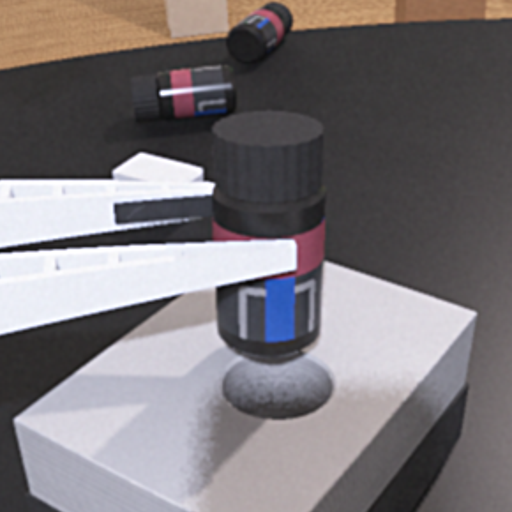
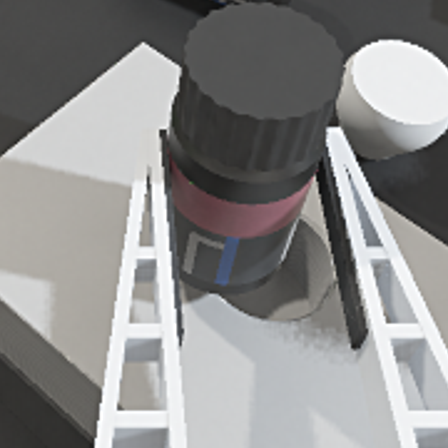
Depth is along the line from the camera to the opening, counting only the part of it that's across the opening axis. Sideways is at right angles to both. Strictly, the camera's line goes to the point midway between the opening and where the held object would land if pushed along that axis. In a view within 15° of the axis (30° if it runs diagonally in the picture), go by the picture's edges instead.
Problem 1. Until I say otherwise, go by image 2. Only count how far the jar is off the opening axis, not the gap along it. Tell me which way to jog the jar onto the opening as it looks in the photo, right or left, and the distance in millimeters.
Right, 9.6 millimeters
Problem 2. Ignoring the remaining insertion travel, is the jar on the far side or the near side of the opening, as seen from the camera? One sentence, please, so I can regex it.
It is on the near side.
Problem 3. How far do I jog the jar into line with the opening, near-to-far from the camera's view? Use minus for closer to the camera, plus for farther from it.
+4.4 mm
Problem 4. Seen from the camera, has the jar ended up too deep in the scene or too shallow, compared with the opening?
Too shallow
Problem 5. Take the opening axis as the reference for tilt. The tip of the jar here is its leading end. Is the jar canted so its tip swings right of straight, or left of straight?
Right
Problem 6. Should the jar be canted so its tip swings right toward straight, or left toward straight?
Left
